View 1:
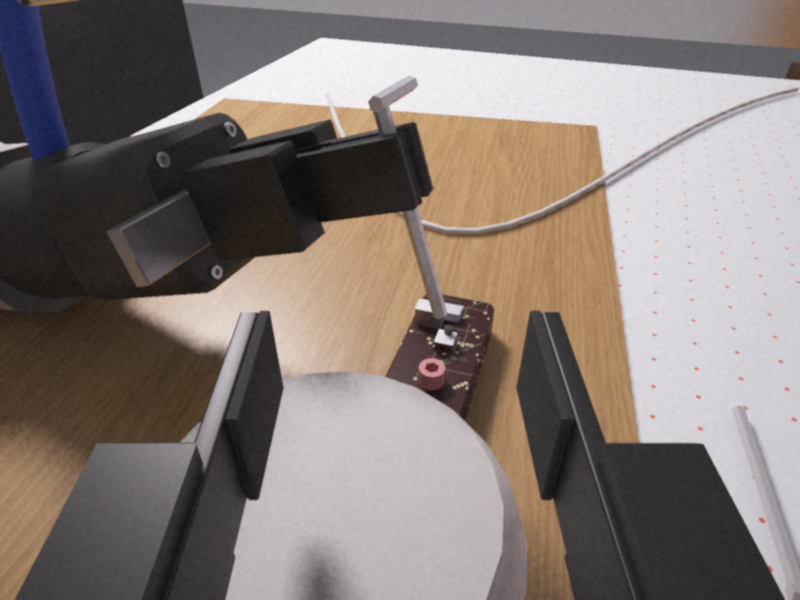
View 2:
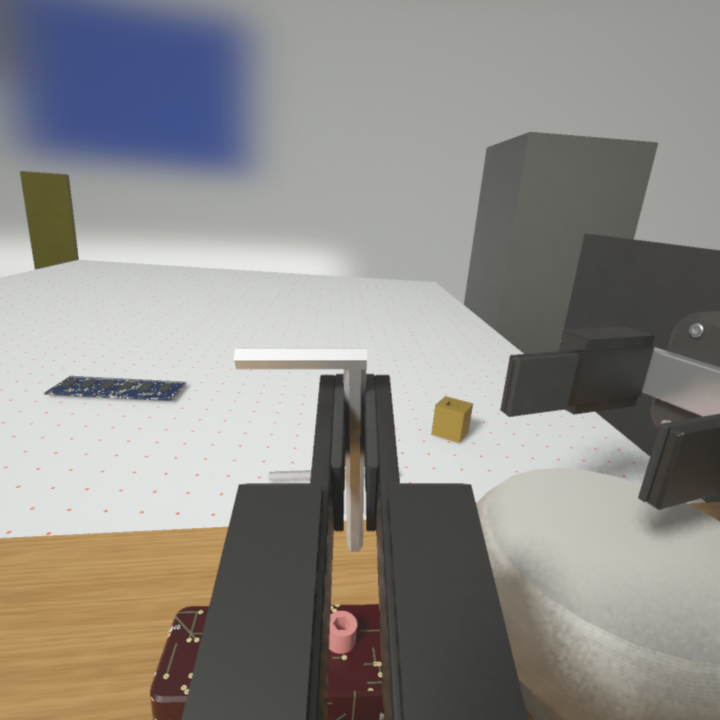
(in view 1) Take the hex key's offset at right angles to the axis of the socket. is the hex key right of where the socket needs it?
yes
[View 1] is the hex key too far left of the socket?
no
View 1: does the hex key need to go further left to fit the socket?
yes
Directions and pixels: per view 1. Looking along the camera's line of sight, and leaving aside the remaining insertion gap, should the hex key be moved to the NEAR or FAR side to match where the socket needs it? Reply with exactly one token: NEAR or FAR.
FAR
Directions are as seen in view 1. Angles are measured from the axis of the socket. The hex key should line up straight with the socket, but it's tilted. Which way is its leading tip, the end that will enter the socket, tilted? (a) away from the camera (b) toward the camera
b
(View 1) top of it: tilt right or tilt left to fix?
right
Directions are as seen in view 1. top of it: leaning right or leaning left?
left
